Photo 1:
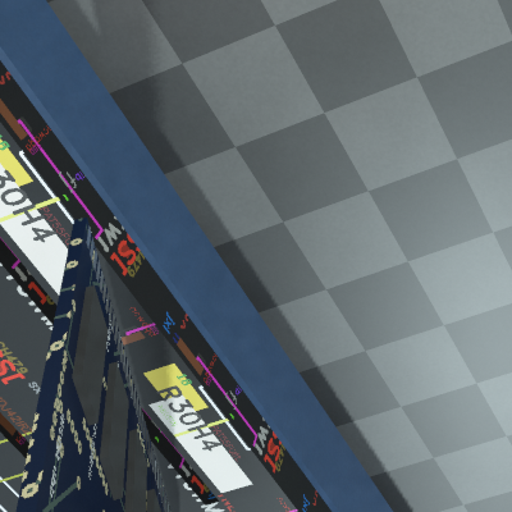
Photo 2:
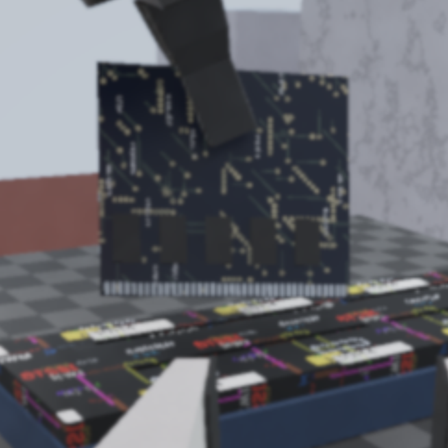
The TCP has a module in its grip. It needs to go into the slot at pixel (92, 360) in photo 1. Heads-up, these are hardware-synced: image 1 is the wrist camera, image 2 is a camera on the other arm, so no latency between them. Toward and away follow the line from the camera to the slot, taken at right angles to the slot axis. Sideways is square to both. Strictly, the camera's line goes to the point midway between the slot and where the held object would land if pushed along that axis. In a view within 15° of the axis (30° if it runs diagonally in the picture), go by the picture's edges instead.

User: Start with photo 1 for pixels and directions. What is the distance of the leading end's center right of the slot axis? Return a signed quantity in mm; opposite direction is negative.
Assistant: 9.9

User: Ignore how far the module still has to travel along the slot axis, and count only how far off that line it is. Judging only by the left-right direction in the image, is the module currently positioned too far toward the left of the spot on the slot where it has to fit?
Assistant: No

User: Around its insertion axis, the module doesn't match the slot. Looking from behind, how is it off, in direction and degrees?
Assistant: Clockwise by 21.8°
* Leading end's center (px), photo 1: (136, 408)
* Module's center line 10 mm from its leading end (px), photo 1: (133, 464)
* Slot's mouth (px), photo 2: (217, 322)
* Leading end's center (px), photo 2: (228, 296)
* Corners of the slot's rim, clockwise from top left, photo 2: (94, 341), (319, 303), (324, 306), (98, 344)
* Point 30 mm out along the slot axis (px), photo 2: (217, 224)
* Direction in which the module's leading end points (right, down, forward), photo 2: [0.01, 1.00, 0.05]
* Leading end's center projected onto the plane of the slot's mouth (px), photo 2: (228, 313)
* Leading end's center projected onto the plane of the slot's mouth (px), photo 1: (149, 380)

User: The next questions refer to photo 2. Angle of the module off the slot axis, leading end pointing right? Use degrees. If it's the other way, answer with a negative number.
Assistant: 1.2
